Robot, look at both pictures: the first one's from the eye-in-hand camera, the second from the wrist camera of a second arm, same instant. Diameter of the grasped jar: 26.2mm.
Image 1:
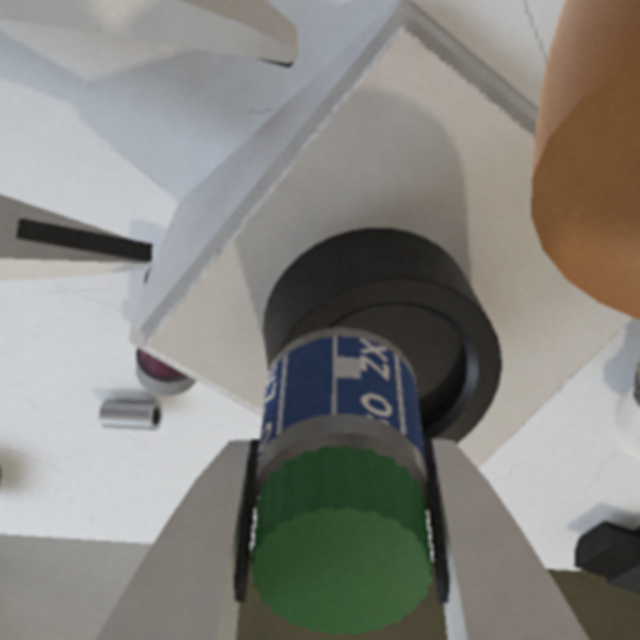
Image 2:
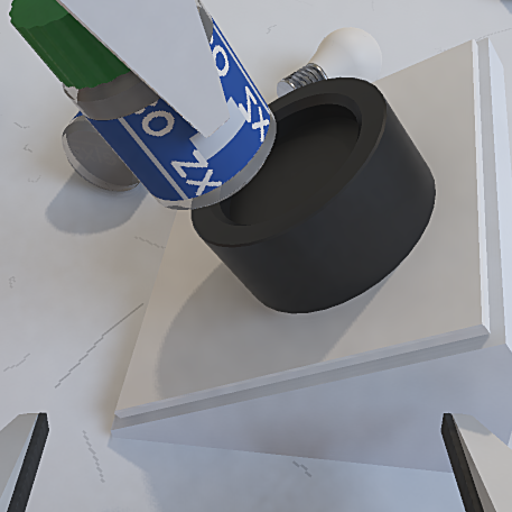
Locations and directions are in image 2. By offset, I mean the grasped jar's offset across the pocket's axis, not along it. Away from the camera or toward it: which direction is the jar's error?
Toward the camera.

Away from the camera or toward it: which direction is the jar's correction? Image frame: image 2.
Away from the camera.

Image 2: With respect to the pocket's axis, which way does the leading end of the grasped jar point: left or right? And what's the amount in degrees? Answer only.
left, 3.2°

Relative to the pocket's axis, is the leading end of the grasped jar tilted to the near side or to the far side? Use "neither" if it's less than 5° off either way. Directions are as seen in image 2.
far side

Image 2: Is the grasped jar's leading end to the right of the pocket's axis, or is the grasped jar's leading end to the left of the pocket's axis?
left

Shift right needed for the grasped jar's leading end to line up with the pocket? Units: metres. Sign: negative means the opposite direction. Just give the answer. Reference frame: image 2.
0.0102
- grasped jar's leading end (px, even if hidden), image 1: (340, 382)
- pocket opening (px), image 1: (388, 381)
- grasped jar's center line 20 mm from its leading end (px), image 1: (341, 460)
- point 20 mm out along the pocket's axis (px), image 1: (409, 445)
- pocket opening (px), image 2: (281, 156)
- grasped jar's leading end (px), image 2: (216, 160)
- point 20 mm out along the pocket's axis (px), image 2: (226, 85)
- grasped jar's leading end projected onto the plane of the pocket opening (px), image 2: (263, 216)
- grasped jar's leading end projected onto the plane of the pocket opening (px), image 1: (329, 335)

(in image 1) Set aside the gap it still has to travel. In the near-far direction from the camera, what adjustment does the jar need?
Move it farther from the camera.
